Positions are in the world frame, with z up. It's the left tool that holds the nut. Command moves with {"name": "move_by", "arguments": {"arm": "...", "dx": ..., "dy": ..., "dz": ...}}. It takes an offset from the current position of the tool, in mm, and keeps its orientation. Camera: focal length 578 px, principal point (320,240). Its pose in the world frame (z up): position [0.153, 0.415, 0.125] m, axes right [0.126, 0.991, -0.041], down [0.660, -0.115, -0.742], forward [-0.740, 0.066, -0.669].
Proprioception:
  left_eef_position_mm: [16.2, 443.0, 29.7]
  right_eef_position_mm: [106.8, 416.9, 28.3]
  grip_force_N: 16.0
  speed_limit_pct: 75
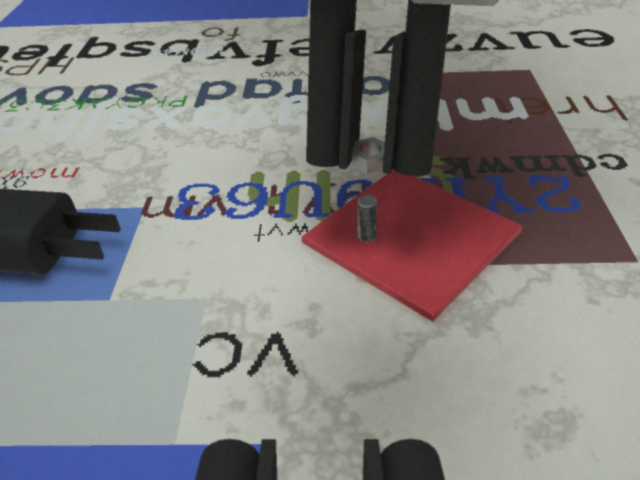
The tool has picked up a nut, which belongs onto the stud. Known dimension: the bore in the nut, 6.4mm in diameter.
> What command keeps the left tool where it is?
{"name": "move_by", "arguments": {"arm": "left", "dx": 0.0, "dy": 0.0, "dz": 0.0}}
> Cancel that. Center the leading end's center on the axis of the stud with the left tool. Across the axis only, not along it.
{"name": "move_by", "arguments": {"arm": "left", "dx": 3.4, "dy": -1.2, "dz": 0.0}}
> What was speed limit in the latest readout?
75%
